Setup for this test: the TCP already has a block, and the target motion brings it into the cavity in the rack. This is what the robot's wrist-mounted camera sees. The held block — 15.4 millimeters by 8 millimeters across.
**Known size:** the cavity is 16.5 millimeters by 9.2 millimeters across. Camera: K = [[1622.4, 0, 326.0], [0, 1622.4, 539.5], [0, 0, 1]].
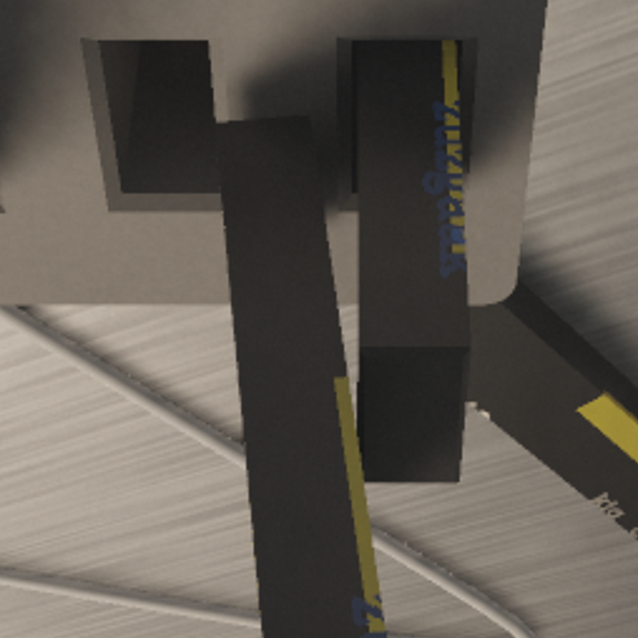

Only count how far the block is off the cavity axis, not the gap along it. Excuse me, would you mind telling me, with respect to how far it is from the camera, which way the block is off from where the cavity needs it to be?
Too far from the camera
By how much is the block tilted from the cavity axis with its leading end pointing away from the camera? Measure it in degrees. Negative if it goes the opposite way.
1.0
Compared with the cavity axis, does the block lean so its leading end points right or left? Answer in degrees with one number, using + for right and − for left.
-6.5
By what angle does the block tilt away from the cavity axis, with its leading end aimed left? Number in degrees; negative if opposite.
6.5
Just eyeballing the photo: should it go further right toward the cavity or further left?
It should go further left.
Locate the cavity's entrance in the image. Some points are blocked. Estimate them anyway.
(162, 129)
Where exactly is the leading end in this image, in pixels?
(265, 185)
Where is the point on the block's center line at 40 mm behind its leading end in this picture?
(309, 552)
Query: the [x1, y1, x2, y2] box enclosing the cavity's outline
[96, 49, 221, 202]
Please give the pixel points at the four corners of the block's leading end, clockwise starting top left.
(220, 122), (303, 116), (307, 242), (231, 249)
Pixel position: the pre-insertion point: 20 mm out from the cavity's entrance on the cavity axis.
(143, 295)
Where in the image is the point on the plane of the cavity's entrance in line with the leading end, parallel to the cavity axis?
(266, 168)
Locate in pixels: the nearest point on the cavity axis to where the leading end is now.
(160, 146)
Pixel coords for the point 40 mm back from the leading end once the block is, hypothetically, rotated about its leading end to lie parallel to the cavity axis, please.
(246, 556)
